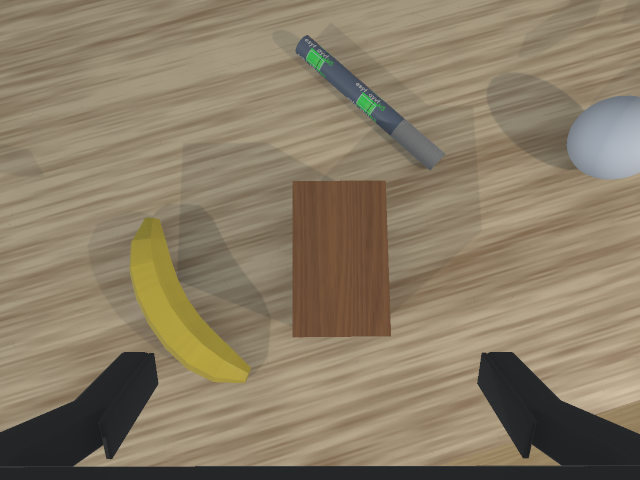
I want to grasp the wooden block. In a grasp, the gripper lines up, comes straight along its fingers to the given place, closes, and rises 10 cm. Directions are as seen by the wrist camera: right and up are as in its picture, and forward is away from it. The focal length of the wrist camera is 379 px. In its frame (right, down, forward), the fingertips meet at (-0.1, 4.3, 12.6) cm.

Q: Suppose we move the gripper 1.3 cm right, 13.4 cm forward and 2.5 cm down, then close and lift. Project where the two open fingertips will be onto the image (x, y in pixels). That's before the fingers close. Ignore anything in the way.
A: (259, 338) and (415, 338)

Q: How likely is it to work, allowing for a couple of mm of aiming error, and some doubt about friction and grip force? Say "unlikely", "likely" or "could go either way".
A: unlikely

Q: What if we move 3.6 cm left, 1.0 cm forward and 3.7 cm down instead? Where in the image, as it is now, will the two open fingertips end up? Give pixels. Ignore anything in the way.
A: (67, 462) and (365, 461)

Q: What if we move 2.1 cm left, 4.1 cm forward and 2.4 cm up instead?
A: (149, 282) and (391, 282)

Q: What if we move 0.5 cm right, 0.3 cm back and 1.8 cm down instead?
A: (169, 428) and (499, 427)
